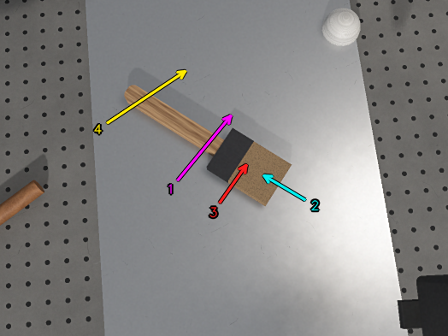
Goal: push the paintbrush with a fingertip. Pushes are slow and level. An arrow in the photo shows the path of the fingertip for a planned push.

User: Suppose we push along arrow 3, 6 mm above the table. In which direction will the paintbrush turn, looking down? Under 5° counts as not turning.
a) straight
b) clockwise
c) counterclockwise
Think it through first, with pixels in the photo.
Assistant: The push goes from (219, 202) to (246, 165).
In the photo, it goes mostly up.
The center of mass is at (218, 148).
The push's line passes right of the center of mass.
Pushing up, right of the center of mass, turns it counterclockwise.
Answer: c
